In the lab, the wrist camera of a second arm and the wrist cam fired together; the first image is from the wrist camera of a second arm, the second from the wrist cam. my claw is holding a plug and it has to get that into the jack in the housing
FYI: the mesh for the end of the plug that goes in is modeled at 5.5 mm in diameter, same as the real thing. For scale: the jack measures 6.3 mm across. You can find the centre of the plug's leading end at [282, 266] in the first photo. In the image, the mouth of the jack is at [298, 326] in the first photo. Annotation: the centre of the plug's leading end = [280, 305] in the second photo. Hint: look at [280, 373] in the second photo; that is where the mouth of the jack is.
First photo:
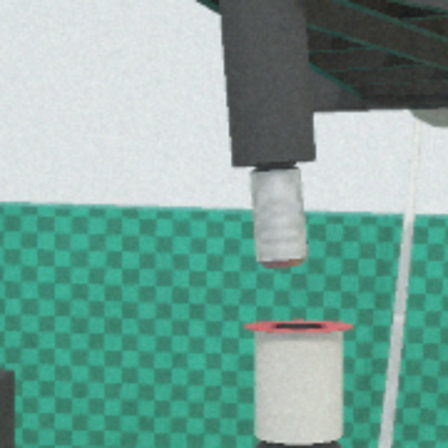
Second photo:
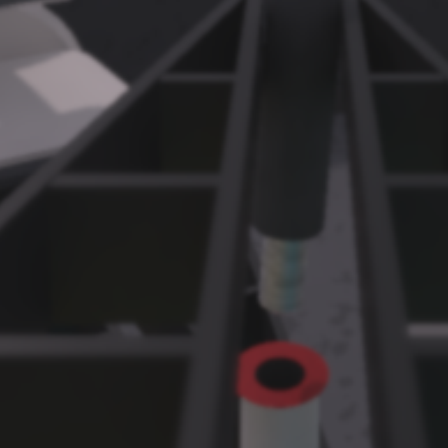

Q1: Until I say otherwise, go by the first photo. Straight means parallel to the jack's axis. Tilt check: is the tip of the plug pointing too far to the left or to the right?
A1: right

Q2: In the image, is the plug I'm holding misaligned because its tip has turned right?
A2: Yes

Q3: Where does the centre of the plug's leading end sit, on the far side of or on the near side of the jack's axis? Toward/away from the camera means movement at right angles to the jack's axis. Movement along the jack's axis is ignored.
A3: Near side
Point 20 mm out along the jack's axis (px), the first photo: [298, 143]
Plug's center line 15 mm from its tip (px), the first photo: [271, 126]
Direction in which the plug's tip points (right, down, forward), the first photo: [0.08, 1.00, 0.03]
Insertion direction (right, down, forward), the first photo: [0.00, 1.00, 0.04]
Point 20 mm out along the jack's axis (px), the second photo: [279, 221]
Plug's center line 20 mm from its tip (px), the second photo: [293, 152]
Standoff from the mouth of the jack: 6.7 mm
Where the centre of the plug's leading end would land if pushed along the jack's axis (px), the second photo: [281, 355]
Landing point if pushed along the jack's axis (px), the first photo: [282, 329]

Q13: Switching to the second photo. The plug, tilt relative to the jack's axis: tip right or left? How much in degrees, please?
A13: 4 degrees left

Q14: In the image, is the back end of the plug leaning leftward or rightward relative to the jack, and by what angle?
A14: Rightward, 4°
